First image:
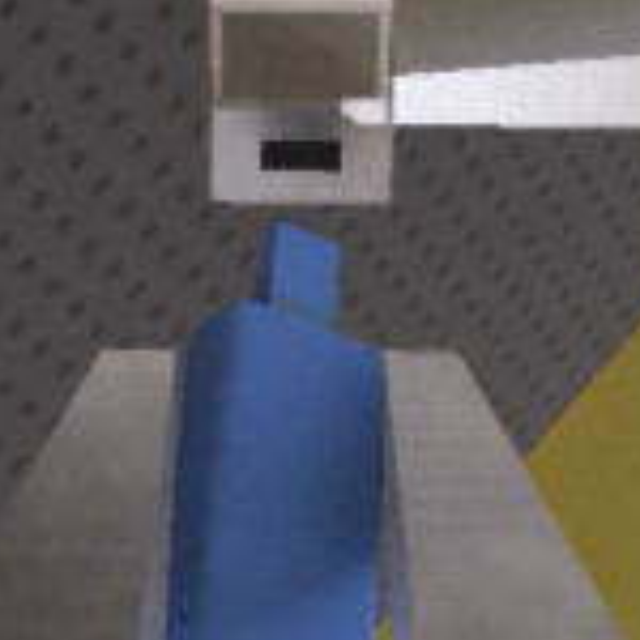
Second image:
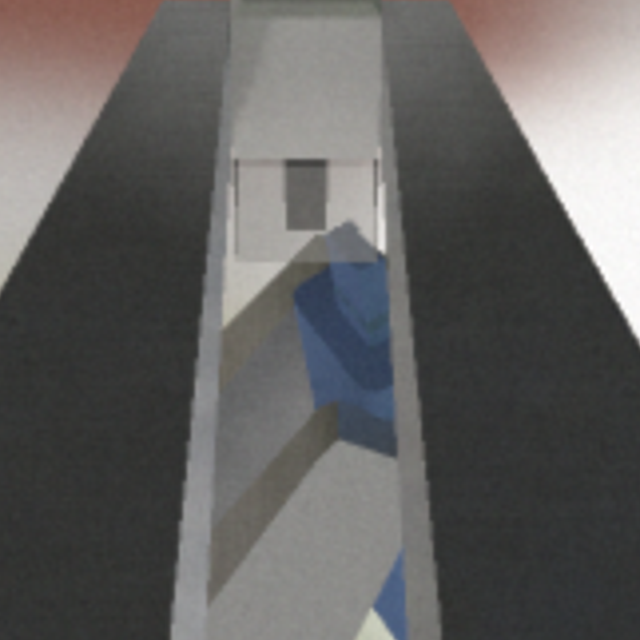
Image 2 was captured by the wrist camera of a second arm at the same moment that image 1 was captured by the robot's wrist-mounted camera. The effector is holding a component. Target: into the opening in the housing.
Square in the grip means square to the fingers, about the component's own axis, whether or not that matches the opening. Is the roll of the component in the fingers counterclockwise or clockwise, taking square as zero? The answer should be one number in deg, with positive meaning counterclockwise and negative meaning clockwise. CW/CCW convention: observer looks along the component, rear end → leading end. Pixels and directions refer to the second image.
-31
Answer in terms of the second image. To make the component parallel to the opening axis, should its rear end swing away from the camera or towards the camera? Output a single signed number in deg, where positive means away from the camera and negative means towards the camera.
-5
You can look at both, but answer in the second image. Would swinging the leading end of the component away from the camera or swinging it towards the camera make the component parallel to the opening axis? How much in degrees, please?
5 degrees away
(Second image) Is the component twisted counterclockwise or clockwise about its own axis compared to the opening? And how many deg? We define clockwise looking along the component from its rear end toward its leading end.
31 degrees clockwise
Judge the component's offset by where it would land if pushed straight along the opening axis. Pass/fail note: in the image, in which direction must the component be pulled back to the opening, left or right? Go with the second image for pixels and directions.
Left
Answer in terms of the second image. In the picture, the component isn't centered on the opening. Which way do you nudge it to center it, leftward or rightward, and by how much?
Leftward, 4 mm
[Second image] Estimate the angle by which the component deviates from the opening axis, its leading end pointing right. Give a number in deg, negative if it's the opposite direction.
-7
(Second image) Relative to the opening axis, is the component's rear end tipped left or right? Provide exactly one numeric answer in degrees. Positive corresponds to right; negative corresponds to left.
7
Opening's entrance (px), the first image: x=300, y=156
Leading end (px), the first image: x=300, y=239
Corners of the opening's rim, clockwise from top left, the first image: x=259, y=141, x=341, y=141, x=340, y=171, x=259, y=171
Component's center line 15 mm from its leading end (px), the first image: x=282, y=432
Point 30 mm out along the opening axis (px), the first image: x=300, y=524
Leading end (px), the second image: x=354, y=245
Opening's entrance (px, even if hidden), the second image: x=306, y=202
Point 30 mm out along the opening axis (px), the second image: x=306, y=469
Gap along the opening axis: 4 mm
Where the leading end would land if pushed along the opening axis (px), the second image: x=354, y=203
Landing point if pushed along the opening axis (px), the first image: x=300, y=191
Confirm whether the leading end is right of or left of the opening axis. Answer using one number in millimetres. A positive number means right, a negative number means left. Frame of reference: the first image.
0
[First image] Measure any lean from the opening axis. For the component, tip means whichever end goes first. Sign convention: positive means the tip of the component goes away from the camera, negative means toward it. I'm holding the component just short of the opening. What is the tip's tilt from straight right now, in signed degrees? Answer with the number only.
-7
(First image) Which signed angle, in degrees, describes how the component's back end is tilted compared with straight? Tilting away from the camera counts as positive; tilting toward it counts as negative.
+7°
